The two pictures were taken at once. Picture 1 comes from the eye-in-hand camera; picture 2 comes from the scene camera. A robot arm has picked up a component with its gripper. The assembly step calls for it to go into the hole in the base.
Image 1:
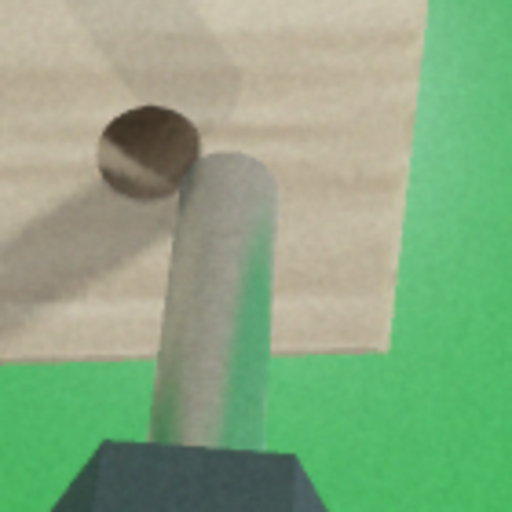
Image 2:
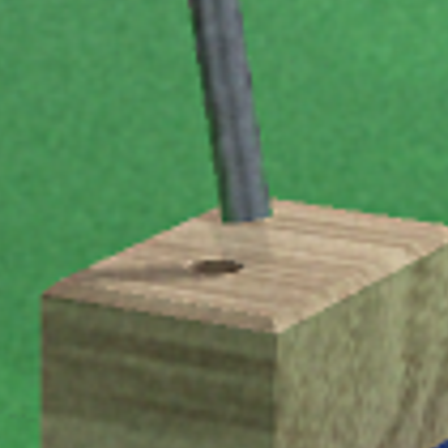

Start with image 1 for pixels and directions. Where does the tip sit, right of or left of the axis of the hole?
Right
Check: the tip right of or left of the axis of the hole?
Right
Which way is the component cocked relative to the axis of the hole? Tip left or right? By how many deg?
11° right
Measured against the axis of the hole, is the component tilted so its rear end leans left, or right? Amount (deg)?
11° left
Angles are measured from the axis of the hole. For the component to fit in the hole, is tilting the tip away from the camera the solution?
No
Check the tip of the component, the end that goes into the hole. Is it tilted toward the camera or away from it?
Away from it
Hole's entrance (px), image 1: (148, 155)
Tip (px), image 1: (229, 197)
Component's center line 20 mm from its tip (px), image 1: (215, 339)
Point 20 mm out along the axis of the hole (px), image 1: (187, 298)
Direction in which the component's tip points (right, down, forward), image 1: [0.00, -0.59, 0.80]
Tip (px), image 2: (247, 218)
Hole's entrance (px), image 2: (214, 266)
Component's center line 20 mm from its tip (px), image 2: (225, 77)
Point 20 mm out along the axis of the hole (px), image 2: (215, 128)
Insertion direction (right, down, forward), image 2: [-0.03, 0.98, 0.22]
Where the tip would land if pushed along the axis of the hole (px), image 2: (246, 270)
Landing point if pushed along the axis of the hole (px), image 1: (213, 146)
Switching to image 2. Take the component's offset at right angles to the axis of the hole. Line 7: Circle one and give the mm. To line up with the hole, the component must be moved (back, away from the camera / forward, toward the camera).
Back, away from the camera, 1.8 mm
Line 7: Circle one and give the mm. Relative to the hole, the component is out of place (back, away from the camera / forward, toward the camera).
Forward, toward the camera, 1.8 mm
